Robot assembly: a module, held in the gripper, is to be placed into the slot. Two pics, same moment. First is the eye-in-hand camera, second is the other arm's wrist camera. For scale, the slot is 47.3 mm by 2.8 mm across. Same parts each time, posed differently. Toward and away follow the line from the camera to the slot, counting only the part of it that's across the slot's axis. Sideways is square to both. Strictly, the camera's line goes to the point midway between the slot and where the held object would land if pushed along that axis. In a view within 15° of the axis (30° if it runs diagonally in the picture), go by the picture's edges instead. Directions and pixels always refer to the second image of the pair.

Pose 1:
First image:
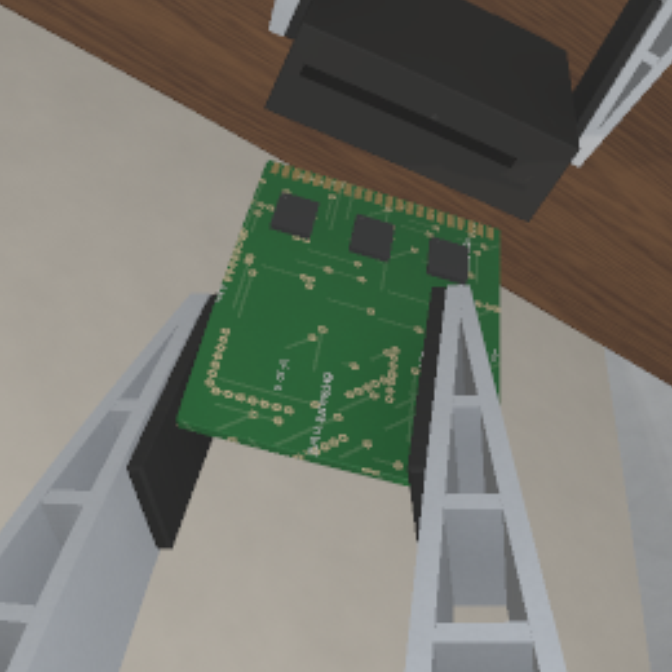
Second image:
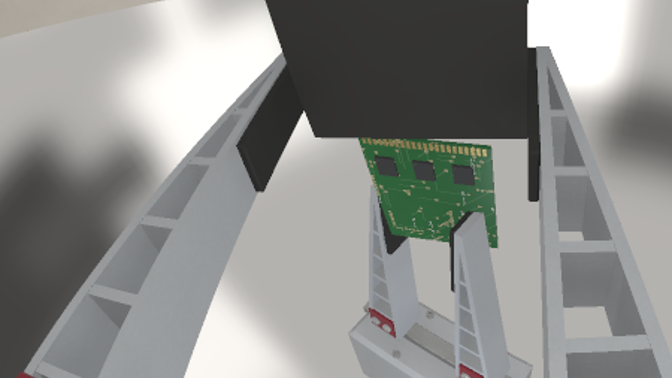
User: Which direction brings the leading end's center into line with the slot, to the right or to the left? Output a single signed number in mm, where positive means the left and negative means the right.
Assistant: +2.1
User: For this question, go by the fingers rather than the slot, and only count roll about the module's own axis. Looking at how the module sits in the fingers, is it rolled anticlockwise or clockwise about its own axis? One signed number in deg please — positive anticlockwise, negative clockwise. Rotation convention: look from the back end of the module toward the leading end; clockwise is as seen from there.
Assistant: -23
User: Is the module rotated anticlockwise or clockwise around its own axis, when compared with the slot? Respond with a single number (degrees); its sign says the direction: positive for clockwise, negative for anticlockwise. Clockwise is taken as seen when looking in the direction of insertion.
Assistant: -7
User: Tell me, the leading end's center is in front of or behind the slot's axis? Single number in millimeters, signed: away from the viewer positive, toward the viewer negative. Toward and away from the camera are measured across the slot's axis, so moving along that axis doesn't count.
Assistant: +7.2
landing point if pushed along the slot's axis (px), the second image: (413, 98)
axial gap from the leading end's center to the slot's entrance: 19.2 mm

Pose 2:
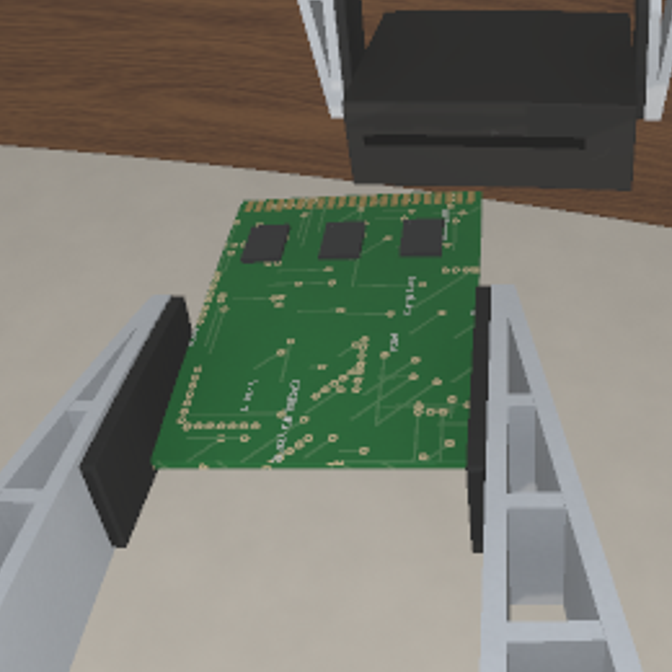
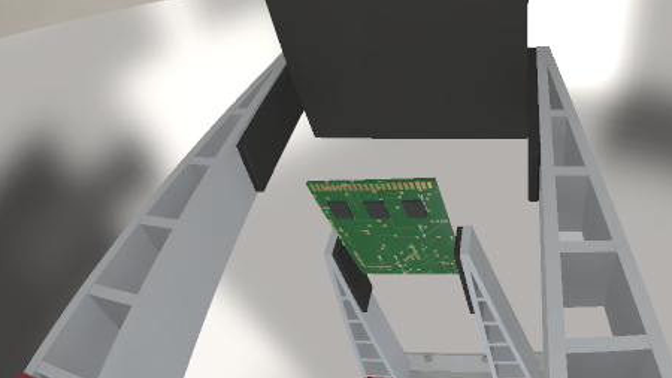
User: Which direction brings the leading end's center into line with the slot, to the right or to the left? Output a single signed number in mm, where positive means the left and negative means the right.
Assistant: -18.5
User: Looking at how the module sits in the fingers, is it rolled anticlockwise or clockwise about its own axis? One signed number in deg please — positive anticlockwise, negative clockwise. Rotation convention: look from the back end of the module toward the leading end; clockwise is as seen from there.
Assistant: 0
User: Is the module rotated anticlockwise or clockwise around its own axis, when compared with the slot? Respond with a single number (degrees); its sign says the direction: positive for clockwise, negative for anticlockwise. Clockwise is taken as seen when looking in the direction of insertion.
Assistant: 0
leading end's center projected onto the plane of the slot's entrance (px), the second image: (348, 125)
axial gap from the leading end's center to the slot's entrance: 27.1 mm

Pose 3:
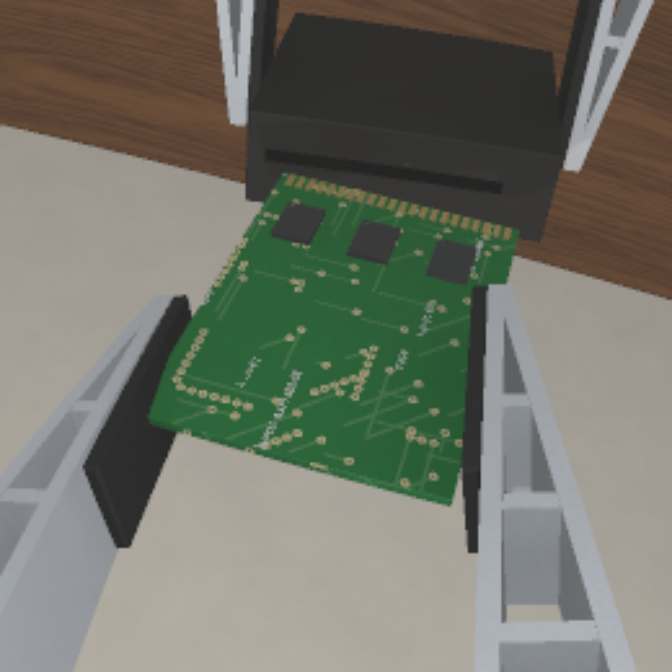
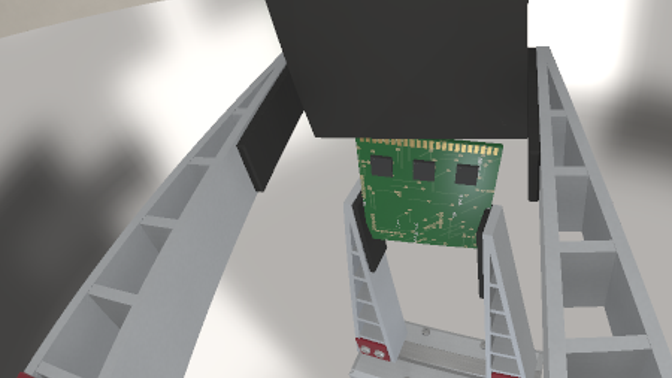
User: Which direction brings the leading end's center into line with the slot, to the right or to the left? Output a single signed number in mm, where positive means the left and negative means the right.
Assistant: +4.2
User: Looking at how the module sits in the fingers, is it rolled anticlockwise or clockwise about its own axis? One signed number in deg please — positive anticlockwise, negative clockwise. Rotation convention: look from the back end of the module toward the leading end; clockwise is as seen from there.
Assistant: -13
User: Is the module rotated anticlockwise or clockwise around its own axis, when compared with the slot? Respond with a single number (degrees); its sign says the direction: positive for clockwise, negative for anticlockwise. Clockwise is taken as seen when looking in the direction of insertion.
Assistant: +1
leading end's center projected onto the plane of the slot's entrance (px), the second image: (424, 115)
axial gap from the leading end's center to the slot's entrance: 9.9 mm

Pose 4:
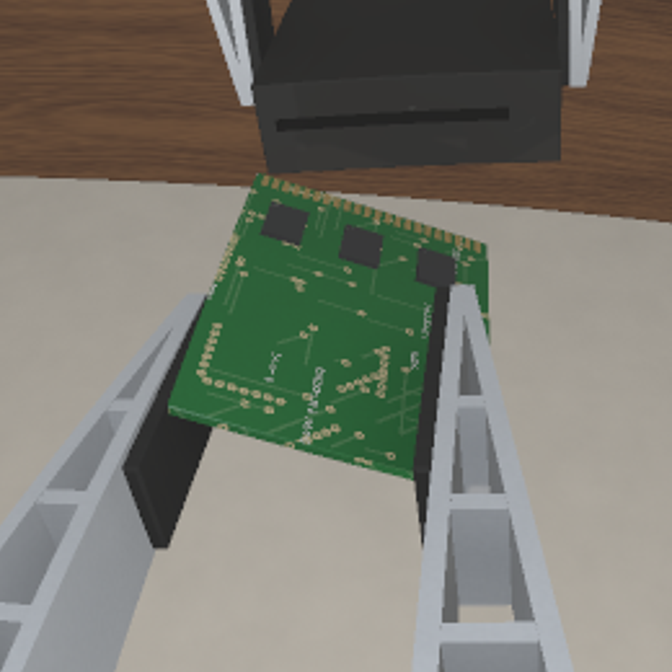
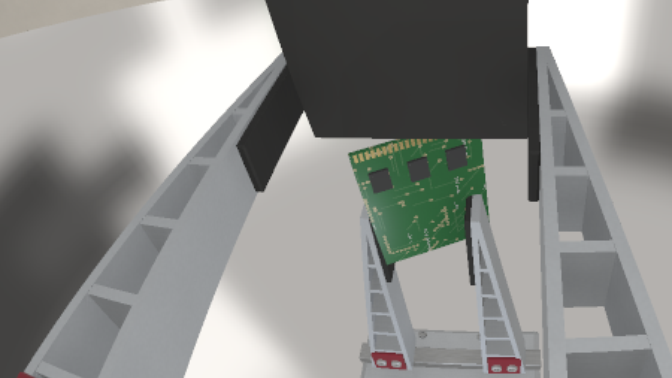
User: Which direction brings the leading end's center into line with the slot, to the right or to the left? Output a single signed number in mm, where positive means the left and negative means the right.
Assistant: 0.0
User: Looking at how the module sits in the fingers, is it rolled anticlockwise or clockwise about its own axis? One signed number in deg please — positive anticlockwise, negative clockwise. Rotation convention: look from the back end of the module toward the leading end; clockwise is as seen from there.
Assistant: -24
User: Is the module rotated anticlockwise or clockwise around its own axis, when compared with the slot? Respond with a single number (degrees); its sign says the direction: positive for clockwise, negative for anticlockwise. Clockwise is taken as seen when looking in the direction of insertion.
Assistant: +24
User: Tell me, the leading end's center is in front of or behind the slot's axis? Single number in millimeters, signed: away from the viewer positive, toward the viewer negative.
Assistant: +9.8
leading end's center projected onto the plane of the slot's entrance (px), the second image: (405, 93)
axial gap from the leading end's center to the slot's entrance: 18.8 mm

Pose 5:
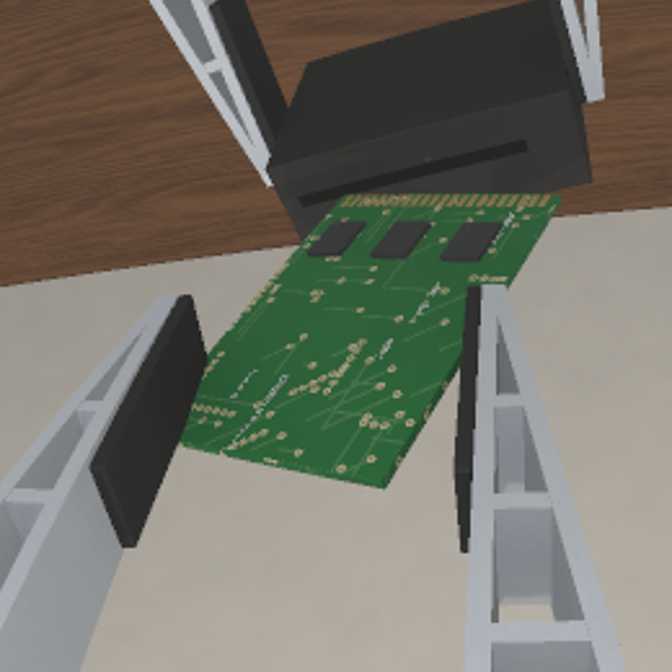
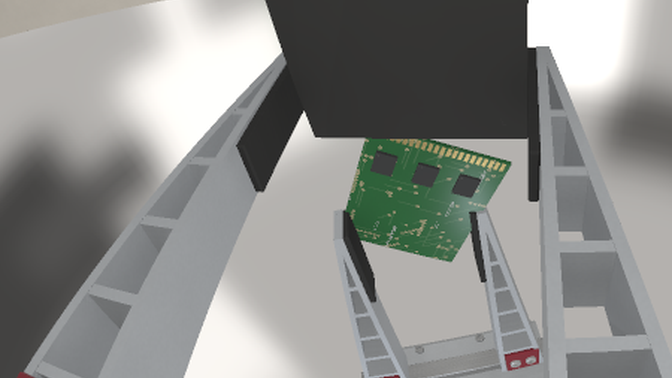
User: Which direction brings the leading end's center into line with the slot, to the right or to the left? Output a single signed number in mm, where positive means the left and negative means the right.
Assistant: +7.8
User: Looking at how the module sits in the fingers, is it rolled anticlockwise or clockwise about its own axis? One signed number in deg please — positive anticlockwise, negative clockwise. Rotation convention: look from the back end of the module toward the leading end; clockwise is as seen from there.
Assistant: +15
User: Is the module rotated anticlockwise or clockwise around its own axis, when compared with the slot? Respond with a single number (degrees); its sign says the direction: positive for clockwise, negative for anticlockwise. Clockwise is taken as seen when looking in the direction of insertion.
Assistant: 0
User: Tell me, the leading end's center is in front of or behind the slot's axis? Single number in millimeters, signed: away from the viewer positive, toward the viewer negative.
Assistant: -2.3
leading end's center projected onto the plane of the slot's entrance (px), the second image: (437, 116)
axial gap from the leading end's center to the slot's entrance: 12.0 mm

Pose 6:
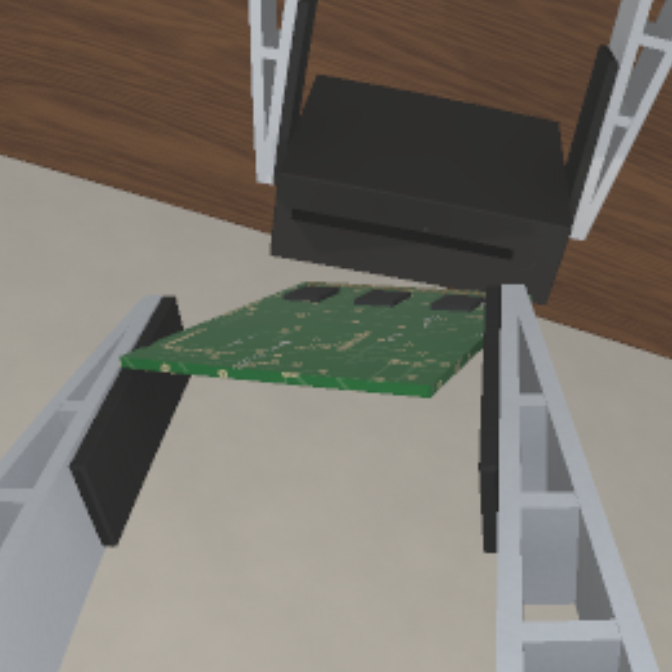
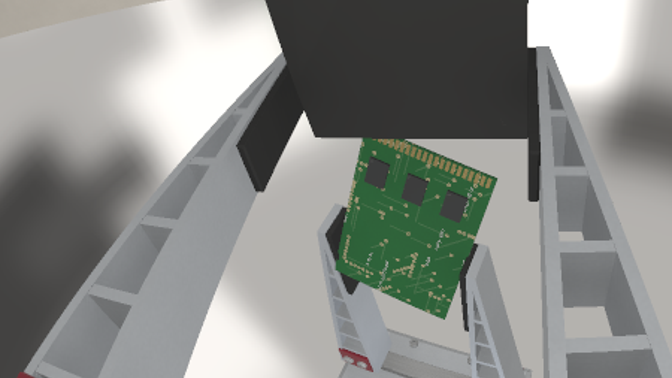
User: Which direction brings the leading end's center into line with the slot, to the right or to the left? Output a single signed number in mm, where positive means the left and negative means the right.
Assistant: +3.8
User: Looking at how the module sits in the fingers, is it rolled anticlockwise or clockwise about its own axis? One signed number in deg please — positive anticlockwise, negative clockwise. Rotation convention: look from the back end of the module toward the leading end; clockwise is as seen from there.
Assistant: -3
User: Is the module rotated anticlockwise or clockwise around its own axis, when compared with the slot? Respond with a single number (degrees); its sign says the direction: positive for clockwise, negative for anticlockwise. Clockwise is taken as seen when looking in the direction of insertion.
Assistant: -15
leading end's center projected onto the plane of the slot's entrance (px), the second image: (423, 113)
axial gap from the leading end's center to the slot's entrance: 17.1 mm
